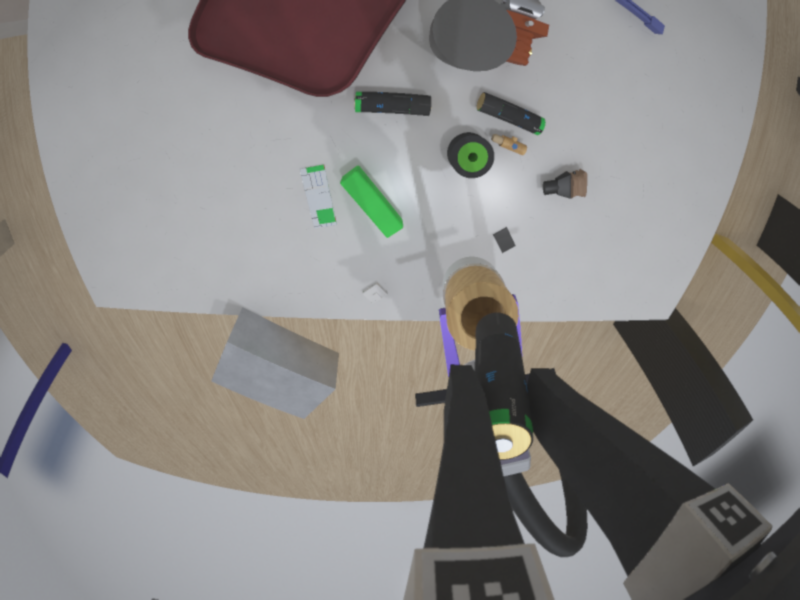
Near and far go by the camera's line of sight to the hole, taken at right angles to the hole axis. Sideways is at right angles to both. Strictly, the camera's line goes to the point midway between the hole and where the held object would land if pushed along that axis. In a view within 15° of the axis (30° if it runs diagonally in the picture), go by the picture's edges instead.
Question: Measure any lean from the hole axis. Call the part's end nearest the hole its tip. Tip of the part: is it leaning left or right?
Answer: Right.
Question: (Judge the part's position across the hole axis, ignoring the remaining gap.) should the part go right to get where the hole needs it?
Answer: no
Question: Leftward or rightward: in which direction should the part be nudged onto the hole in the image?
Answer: Leftward
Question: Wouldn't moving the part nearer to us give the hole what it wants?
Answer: Yes
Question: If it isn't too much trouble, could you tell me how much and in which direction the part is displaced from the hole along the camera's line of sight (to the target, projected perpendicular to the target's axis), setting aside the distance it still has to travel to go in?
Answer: 5 mm away from the camera
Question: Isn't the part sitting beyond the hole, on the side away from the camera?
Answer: Yes
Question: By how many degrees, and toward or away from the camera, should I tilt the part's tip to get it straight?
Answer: 6 degrees, away from the camera.
